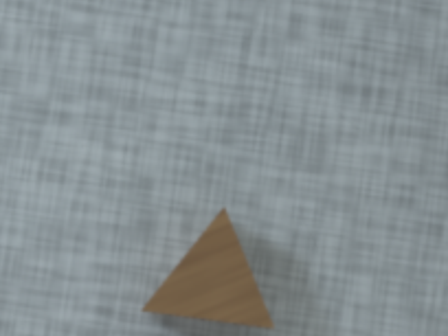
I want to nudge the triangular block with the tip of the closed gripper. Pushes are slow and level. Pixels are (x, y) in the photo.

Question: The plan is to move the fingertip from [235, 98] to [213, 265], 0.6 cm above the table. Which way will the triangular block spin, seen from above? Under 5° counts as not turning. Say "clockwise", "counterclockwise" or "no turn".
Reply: no turn

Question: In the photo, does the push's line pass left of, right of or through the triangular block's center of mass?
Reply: Through it

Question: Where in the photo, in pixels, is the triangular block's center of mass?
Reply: [210, 282]

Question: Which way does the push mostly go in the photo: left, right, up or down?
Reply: down
